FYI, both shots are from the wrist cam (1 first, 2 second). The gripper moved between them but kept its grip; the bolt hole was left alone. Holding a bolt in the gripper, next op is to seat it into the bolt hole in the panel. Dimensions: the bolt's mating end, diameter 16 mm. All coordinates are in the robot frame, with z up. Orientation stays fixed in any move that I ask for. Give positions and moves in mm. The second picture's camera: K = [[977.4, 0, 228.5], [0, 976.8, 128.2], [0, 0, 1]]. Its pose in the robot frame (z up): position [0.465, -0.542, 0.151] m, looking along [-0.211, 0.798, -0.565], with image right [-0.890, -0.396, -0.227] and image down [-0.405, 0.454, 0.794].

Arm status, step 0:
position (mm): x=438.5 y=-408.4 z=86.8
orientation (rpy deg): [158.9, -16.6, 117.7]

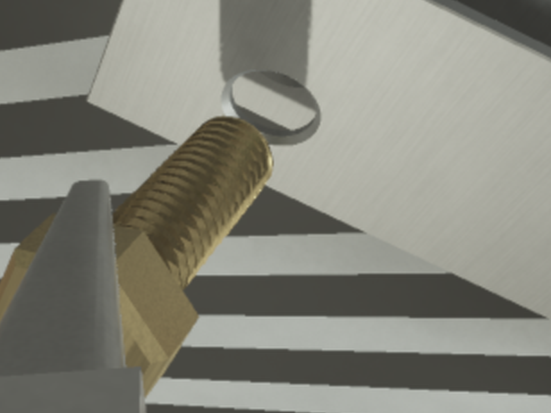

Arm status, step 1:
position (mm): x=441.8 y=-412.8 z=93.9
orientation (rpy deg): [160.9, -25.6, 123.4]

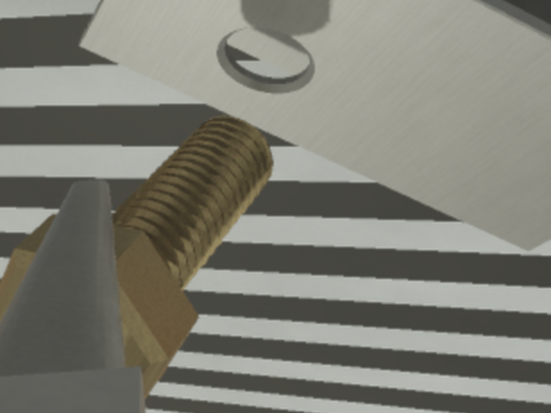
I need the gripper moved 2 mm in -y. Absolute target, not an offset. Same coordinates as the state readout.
x=441.8 y=-414.8 z=93.9
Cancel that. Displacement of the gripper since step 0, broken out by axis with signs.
x=3.3 y=-4.4 z=7.1
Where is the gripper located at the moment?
x=441.8 y=-412.8 z=93.9
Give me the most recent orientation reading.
[160.9, -25.6, 123.4]
